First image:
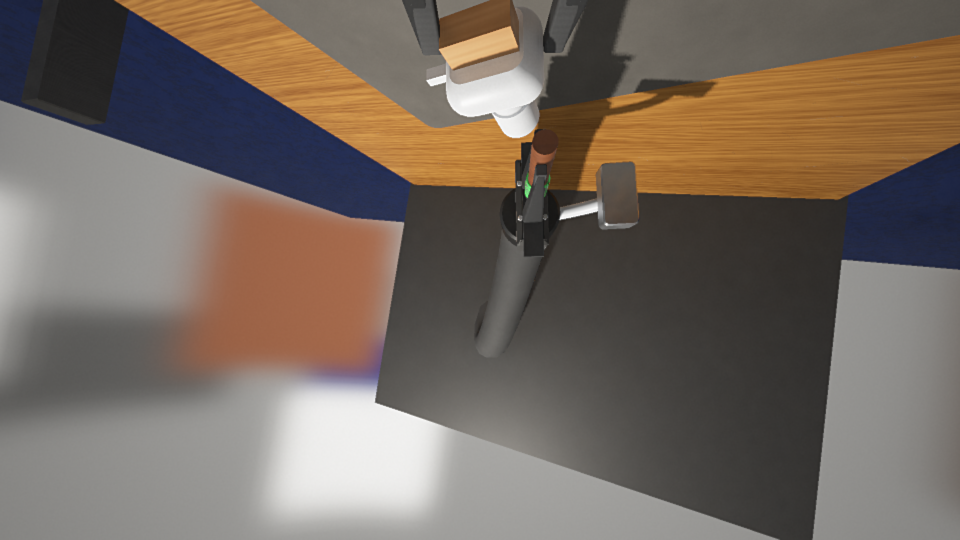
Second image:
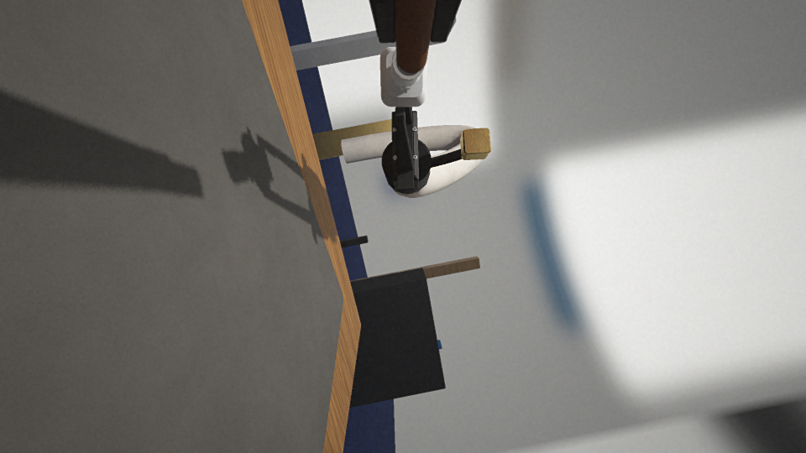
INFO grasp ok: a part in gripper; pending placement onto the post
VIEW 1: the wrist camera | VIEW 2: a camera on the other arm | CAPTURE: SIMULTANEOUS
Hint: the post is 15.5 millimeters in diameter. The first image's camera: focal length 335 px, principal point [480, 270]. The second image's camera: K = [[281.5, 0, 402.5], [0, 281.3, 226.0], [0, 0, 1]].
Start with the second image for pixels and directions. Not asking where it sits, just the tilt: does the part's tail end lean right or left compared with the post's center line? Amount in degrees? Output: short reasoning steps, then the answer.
Leading end at [408, 61]
50 mm back along its center line: [402, 81]
If it were straight, that would be at [407, 99]
The difference has a component of 5.7 px left
At about 1.28 px/mm, that's 5.7 / 1.28 = 4.5 mm
Its tail end leans asin(4.5 / 50) = 5° that way, so its leading end points right
So: 5° left

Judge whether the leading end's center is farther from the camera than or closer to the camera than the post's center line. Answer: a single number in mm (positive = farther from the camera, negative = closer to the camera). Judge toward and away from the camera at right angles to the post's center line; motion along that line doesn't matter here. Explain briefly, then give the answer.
The second image: leading end at [408, 61], post at [411, 58]
The first image: leading end at [519, 118], post at [545, 142]
Let g be the gap along the axis, d the offset away from the second image's camera, and s the offset to the right in the second image
s ≈ -1.4 mm
In the second image it looks 1.9 mm out along the axis: 0.52 g - 0.85 d - 0.01 s = 1.9
In the first image it looks -15.0 mm across the axis (right is positive): -0.96 d + 0.29 s = -15.0
Solving: g = 28.5 mm, d = 15.2 mm
So: 15.2

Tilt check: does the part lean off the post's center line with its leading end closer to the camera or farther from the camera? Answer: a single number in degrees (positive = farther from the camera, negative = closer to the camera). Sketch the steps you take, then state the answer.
Leading end at [408, 61]
50 mm back along its center line: [402, 81]
If it were straight, that would be at [407, 99]
The difference has a component of 16.6 px farther from the camera
At about 1.28 px/mm, that's 16.6 / 1.28 = 13.0 mm
Its tail end leans asin(13.0 / 50) = 15° that way, so its leading end points closer to the camera
So: -15

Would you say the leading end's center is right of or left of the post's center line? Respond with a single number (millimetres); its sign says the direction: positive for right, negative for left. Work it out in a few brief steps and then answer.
Leading end at [408, 61], post at [411, 58]
Gap along the axis ≈ 28.7 mm
Pushed straight on, it lands at [410, 27]
Its miss has a component of 2.8 px left
Scale that way ≈ 1.99 px/mm
Offset = 2.8 / 1.99 = 1.4 mm
So: -1.4
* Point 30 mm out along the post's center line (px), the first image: [550, 115]
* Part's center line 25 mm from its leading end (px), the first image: [505, 88]
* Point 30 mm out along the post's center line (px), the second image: [409, 87]
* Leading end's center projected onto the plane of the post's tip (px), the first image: [519, 143]
